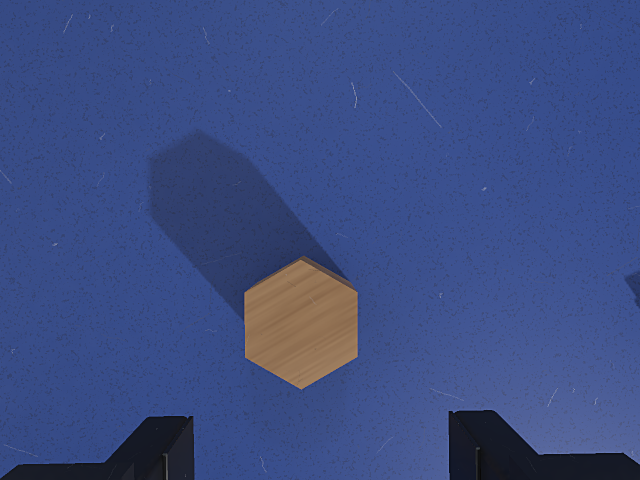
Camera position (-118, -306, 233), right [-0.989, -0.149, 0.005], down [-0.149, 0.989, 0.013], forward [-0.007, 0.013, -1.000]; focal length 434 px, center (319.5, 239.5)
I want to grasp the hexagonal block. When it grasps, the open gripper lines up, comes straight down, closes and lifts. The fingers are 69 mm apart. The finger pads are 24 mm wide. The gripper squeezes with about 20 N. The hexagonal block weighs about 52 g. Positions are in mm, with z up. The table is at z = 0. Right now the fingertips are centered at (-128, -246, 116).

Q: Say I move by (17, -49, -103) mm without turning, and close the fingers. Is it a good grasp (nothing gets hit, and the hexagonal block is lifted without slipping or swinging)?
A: No

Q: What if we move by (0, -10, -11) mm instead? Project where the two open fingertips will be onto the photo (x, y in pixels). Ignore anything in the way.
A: (209, 406) and (443, 402)

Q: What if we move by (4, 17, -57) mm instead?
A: (219, 425) and (391, 422)

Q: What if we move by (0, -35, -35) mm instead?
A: (237, 310) and (433, 306)

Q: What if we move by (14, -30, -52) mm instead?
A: (208, 309) and (384, 306)

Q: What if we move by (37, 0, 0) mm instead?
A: (59, 439) and (314, 434)

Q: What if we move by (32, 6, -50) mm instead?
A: (146, 395) and (324, 392)
